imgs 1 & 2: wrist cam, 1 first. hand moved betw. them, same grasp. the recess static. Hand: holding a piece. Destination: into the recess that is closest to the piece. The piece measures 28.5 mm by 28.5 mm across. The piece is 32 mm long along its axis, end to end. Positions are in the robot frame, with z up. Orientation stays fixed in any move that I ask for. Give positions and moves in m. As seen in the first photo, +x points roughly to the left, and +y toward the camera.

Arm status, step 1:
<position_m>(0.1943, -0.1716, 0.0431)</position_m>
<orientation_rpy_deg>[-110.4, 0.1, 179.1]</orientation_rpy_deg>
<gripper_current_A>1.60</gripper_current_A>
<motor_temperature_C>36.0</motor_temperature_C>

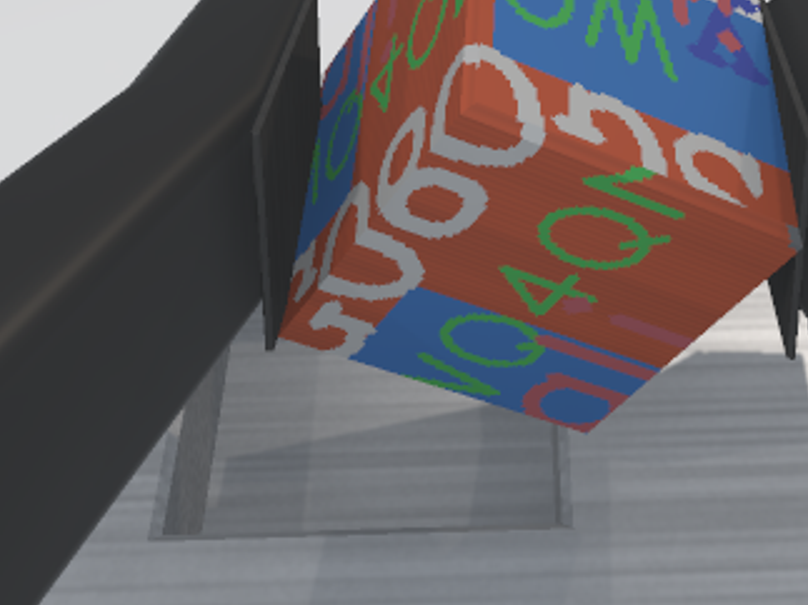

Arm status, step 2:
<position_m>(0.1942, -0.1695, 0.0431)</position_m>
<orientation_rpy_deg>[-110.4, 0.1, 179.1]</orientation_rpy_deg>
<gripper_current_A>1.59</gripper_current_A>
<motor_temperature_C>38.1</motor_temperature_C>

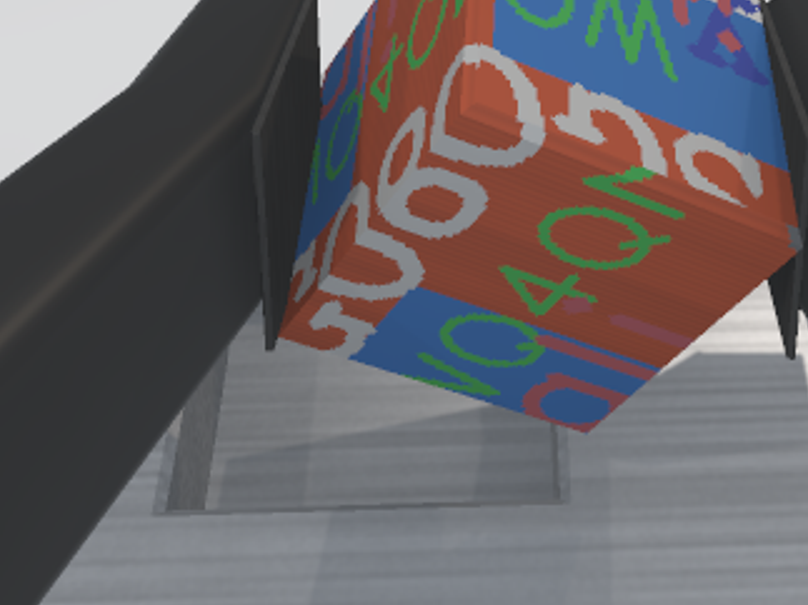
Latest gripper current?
1.59 A

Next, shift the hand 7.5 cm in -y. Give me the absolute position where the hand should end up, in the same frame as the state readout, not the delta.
(0.1942, -0.2445, 0.0431)
